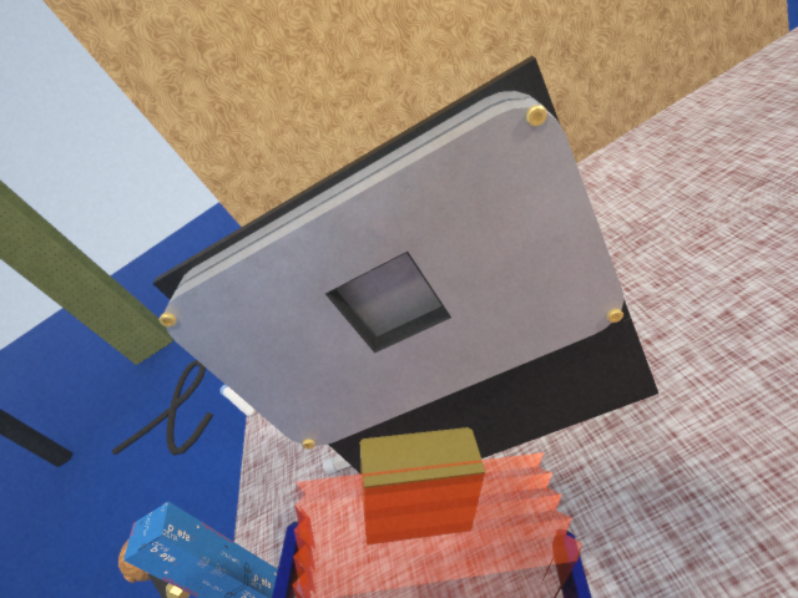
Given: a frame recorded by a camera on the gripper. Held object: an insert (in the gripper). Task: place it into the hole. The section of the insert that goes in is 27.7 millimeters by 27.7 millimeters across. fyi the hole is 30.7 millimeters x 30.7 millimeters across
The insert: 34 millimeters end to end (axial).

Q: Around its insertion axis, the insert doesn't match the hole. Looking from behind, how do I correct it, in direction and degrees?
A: Counter-clockwise by 31°
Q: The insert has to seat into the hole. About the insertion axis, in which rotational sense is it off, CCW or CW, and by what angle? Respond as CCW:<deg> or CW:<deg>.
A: CW:31
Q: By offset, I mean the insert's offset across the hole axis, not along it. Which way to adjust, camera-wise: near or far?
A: Near.
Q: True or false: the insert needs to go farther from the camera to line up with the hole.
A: False
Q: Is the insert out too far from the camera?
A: Yes
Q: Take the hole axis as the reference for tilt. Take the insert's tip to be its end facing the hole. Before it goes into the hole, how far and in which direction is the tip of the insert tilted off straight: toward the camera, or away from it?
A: 2° toward the camera
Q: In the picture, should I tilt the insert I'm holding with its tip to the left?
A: No
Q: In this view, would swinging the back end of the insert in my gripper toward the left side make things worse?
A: No
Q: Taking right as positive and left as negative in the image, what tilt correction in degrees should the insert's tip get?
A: 6°
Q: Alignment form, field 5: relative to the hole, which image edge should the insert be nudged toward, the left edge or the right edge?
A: Left edge
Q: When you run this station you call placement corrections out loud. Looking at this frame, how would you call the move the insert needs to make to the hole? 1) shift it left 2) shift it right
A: 1
